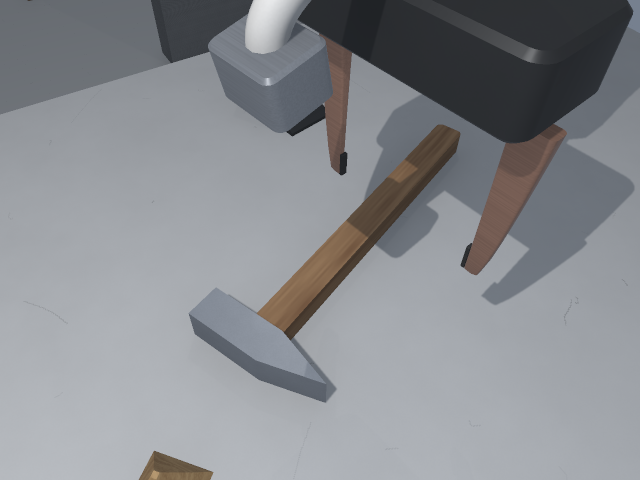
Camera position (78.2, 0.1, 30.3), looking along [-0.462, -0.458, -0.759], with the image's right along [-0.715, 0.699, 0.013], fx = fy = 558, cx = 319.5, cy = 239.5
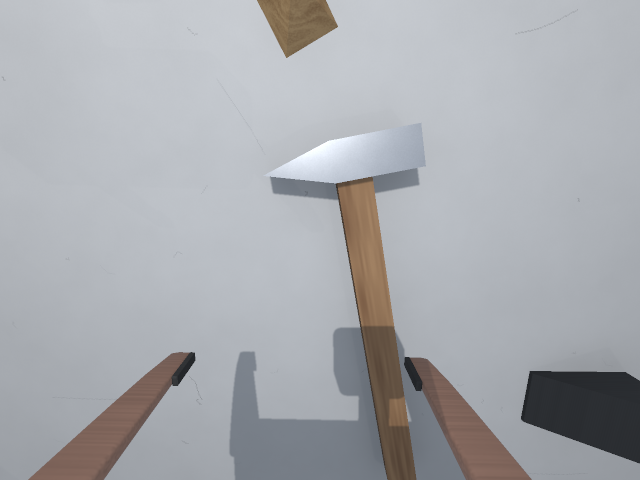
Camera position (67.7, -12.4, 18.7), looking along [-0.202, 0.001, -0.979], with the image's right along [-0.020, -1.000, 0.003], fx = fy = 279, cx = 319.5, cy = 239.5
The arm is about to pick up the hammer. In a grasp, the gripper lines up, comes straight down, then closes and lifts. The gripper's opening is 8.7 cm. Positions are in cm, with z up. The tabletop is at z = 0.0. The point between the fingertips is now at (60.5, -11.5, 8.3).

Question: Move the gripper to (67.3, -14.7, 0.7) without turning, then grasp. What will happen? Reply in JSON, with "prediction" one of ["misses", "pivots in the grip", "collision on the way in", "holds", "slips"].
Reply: {"prediction": "holds"}

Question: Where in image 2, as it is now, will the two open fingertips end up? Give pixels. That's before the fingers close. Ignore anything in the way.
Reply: (286, 186) and (424, 190)
